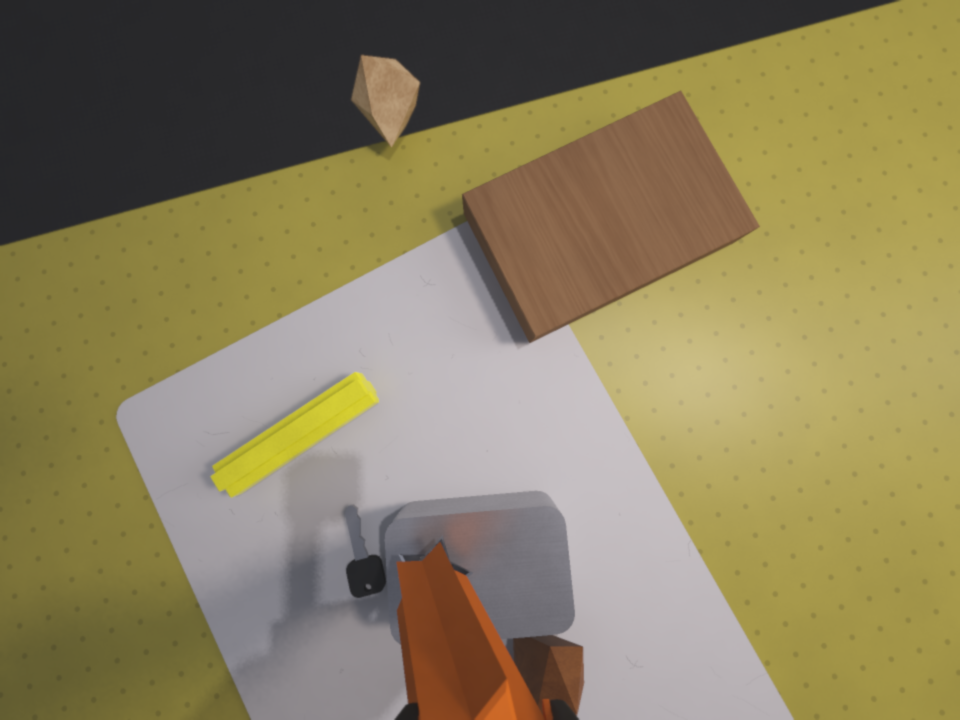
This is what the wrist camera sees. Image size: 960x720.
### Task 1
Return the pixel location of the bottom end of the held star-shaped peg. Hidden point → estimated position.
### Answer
x=428, y=580

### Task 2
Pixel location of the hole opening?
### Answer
x=432, y=576

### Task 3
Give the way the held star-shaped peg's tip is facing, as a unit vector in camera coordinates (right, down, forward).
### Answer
[-0.26, 0.10, 0.96]

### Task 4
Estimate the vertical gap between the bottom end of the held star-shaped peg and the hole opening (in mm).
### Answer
13.0

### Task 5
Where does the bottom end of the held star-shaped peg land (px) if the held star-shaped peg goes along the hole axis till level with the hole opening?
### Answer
x=432, y=568

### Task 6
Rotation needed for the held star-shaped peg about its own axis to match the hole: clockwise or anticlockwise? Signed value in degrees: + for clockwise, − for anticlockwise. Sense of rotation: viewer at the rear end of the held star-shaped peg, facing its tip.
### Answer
-3

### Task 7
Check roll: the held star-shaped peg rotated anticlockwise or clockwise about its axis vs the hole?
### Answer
clockwise

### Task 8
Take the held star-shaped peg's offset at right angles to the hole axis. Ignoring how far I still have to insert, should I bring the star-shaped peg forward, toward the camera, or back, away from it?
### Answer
I should bring it back.

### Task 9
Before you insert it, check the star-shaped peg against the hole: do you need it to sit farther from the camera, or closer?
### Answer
Farther

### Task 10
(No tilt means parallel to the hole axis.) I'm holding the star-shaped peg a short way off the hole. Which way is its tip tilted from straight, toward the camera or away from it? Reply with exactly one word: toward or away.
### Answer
away
